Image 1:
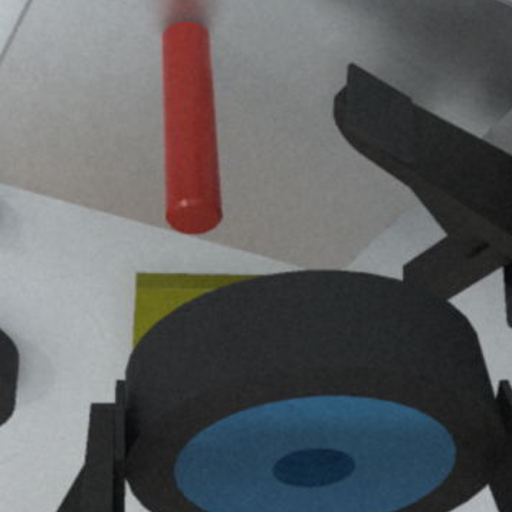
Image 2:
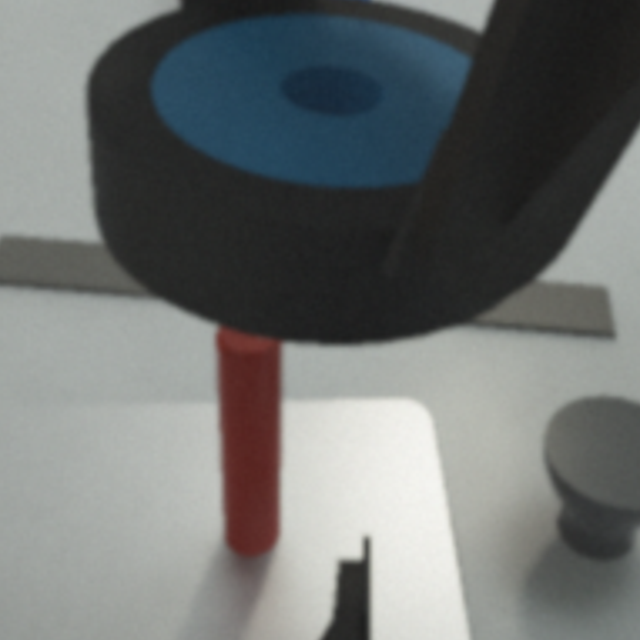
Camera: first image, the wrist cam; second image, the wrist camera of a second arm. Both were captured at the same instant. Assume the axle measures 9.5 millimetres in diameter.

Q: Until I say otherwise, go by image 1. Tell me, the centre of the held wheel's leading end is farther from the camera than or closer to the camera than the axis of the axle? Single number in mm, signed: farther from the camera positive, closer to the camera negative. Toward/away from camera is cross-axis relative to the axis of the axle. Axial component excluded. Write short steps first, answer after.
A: Image 1: leading end at (300, 372), axle at (194, 219)
Image 2: leading end at (322, 203), axle at (249, 332)
Let g be the gap along the axis, d the offset away from image 1's camera, and s the offset to the right in image 1
s ≈ 14.3 mm
In image 1 it looks 22.3 mm out along the axis: 0.8 g + 0.6 d - 0.03 s = 22.3
In image 2 it looks 14.5 mm out along the axis: 0.75 g - 0.33 d - 0.57 s = 14.5
Solving: g = 29.5 mm, d = -1.5 mm
Final answer: -1.5
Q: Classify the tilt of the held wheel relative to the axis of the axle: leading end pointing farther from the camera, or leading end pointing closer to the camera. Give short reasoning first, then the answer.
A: If it were straight, the held wheel would be seen about 61° from end-on
It's seen about 59° from end-on
Its back end leans 61 - 59 = 2° closer to the camera, so its leading end points farther from the camera
Final answer: farther
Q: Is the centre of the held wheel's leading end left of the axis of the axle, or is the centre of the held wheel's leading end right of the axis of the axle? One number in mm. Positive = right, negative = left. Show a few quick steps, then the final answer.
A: Leading end at (300, 372), axle at (194, 219)
Gap along the axis ≈ 29.6 mm
Pushed straight on, it lands at (280, 208)
Its miss has a component of 87.2 px right
Scale that way ≈ 6.12 px/mm
Offset = 87.2 / 6.12 = 14.2 mm
Final answer: 14.2
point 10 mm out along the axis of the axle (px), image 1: (196, 270)
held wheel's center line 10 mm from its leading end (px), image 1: (309, 436)
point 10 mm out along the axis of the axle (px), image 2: (248, 275)
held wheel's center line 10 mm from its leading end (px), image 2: (329, 126)
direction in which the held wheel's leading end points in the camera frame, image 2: [-0.10, 0.80, 0.59]
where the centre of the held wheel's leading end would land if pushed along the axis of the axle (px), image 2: (315, 389)
